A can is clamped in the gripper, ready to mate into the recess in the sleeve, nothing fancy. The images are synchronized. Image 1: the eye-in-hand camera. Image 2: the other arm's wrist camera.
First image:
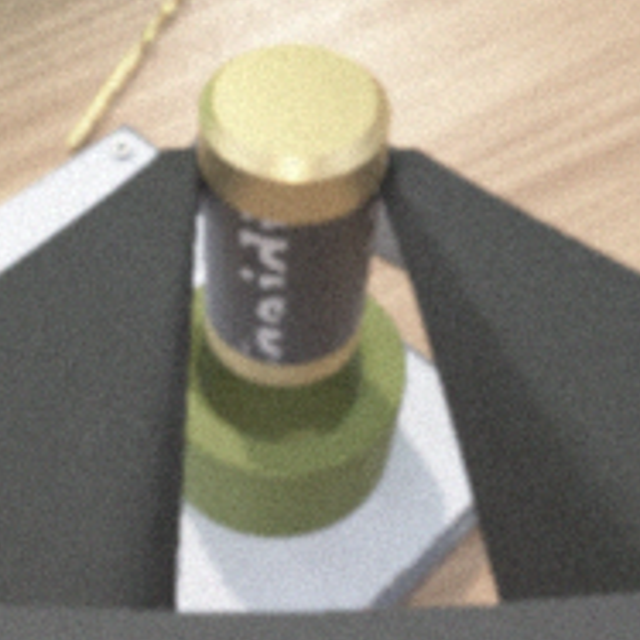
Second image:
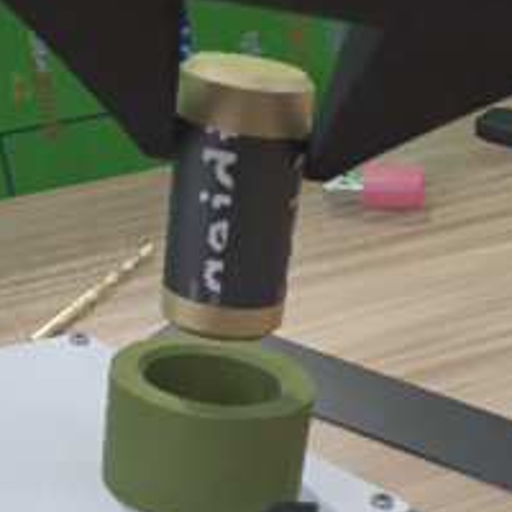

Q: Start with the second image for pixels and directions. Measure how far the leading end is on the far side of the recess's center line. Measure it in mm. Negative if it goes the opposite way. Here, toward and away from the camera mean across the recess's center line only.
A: -1.0

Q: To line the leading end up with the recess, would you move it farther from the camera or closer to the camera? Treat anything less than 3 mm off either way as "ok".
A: ok
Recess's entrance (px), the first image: [280, 360]
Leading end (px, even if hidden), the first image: [283, 326]
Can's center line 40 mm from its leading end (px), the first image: [292, 150]
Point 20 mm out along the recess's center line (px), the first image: [285, 288]
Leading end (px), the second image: [220, 322]
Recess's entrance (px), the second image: [214, 373]
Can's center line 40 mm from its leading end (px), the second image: [243, 119]
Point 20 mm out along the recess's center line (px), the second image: [225, 279]
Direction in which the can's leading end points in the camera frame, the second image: [-0.17, 0.87, 0.46]
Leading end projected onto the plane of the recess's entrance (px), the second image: [214, 375]
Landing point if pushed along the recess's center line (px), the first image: [281, 365]
